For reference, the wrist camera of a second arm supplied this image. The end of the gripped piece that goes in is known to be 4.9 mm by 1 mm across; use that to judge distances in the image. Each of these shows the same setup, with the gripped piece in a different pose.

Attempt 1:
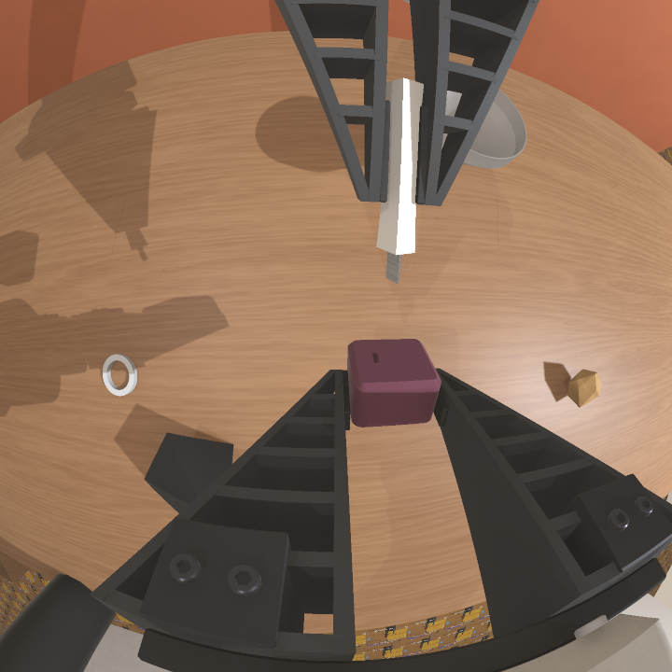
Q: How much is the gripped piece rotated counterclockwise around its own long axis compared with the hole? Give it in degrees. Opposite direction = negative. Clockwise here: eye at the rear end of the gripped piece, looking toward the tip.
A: +25.4
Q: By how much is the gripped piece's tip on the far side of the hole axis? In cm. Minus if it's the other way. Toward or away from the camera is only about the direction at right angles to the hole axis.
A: -0.20
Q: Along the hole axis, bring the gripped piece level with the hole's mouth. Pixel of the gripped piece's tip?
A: (384,362)
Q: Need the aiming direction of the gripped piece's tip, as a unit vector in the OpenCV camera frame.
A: [-0.01, 0.86, 0.51]

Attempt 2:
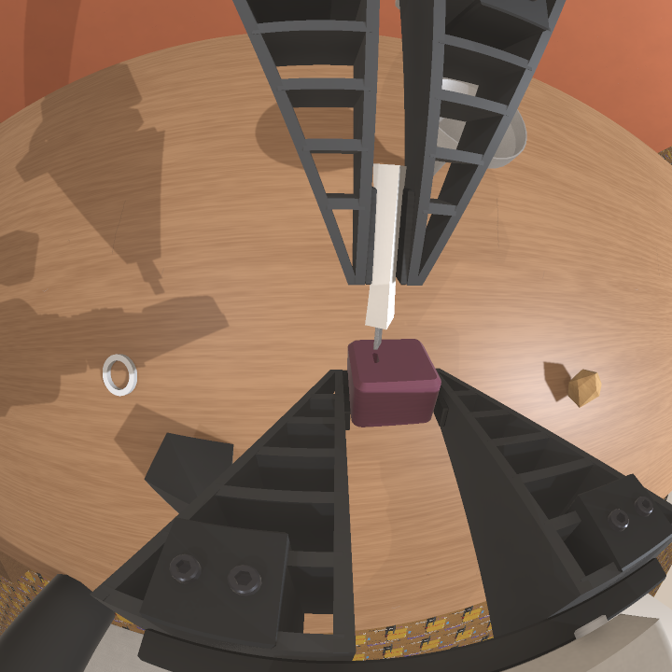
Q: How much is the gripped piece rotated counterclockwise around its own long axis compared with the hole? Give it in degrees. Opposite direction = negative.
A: -26.7
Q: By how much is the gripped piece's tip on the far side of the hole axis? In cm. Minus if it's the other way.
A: -0.17
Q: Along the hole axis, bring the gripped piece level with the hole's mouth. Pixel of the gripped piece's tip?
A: (376,360)
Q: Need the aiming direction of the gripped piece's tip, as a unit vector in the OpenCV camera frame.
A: [-0.01, 0.85, 0.52]

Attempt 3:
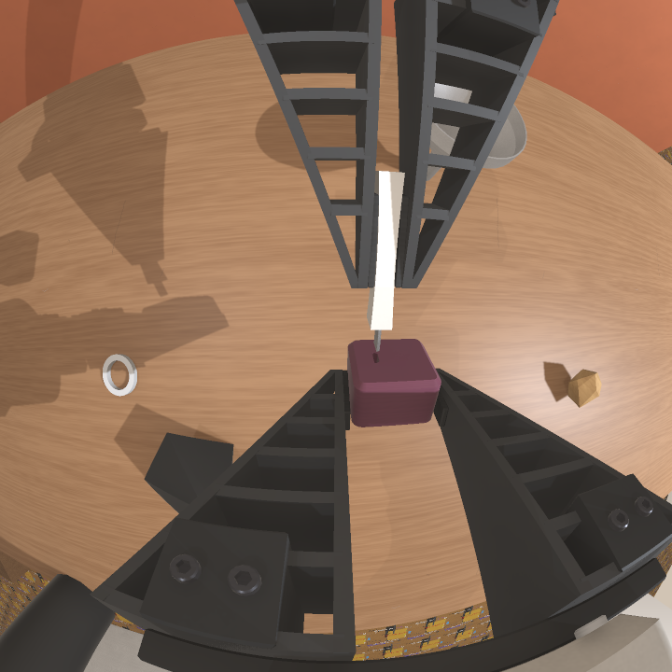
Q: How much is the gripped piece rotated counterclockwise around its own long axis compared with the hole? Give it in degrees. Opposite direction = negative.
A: 0.0
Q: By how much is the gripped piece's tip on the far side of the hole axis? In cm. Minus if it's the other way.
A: 0.00
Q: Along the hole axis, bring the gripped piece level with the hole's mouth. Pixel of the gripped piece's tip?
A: (375,357)
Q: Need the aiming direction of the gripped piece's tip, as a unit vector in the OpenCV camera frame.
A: [-0.01, 0.86, 0.52]

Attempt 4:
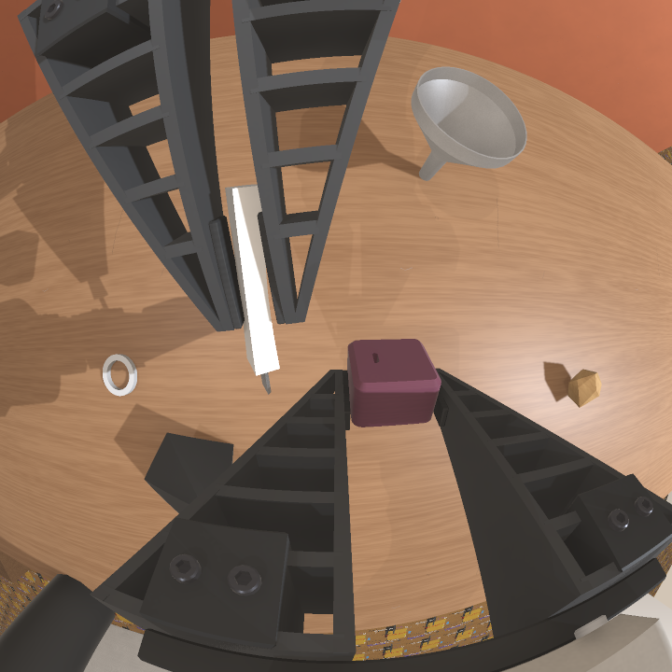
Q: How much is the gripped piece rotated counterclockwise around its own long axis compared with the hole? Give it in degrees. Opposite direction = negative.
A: +26.3
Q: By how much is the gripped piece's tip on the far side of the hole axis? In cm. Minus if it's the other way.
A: -1.50
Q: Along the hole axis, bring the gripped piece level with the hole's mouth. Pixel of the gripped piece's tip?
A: (267,392)
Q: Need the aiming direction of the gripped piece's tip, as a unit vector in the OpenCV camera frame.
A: [-0.01, 0.85, 0.52]

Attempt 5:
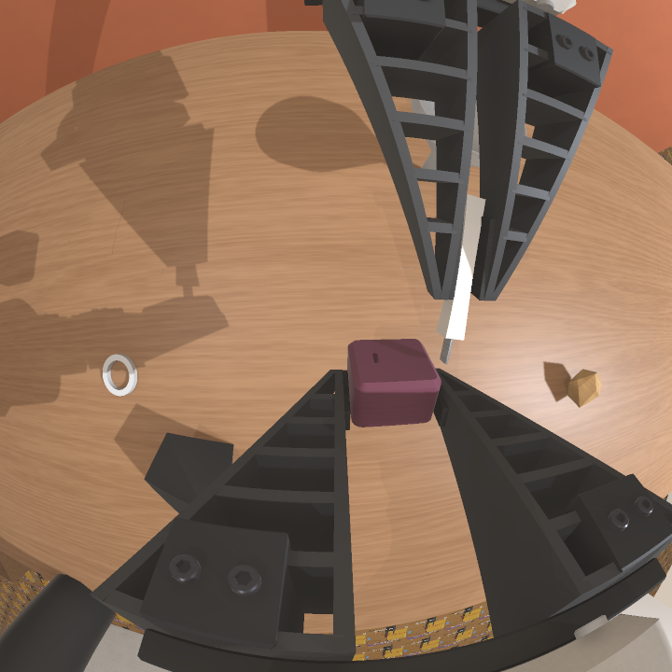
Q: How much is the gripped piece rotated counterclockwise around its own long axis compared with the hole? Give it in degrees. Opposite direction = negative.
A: -1.3
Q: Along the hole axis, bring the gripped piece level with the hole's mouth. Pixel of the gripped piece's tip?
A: (443,364)
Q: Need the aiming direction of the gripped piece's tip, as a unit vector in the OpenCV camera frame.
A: [-0.13, 0.96, 0.24]

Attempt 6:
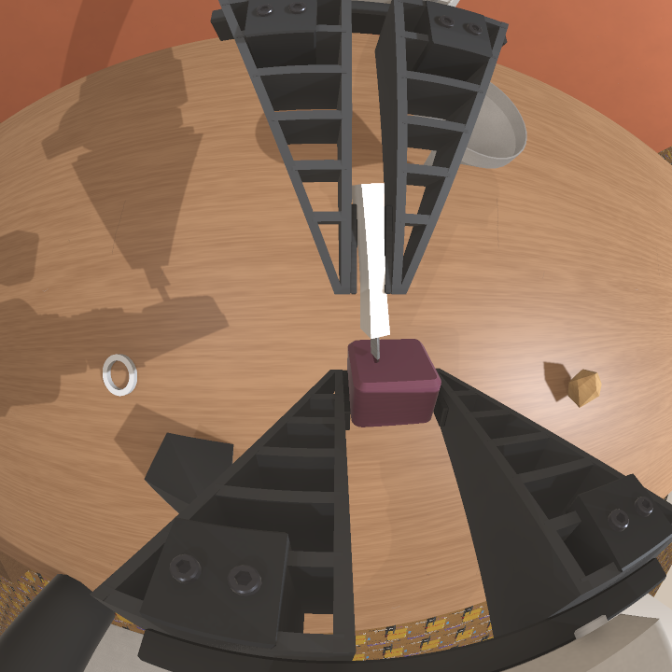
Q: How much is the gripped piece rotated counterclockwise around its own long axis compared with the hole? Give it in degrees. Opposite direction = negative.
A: +14.9
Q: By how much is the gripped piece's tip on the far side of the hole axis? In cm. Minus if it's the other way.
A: +0.02
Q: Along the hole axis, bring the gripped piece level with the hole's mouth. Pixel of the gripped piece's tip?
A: (375,357)
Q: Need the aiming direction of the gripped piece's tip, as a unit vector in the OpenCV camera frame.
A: [0.09, 0.90, 0.43]

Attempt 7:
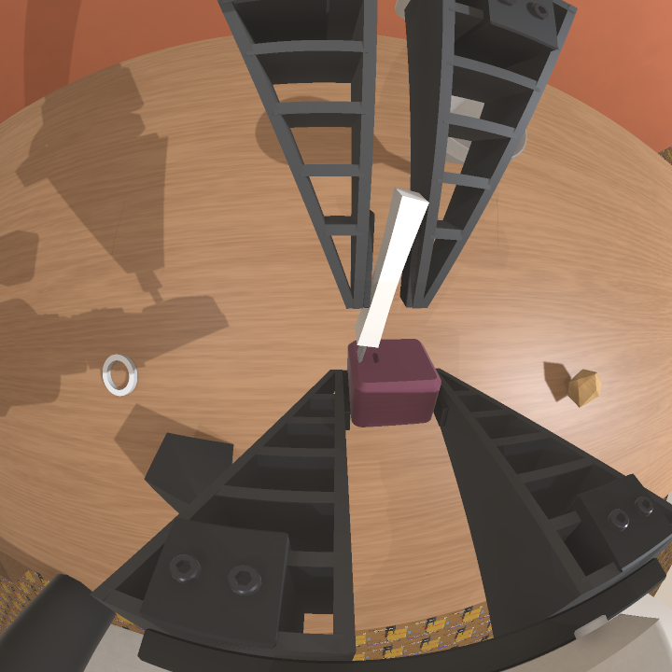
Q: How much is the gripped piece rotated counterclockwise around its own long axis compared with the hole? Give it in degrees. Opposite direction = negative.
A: 0.0
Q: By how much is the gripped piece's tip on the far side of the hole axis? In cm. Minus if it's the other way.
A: -0.13
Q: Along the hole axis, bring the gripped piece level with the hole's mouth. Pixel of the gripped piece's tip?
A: (359,358)
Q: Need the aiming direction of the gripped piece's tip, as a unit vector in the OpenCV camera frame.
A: [-0.19, 0.75, 0.64]
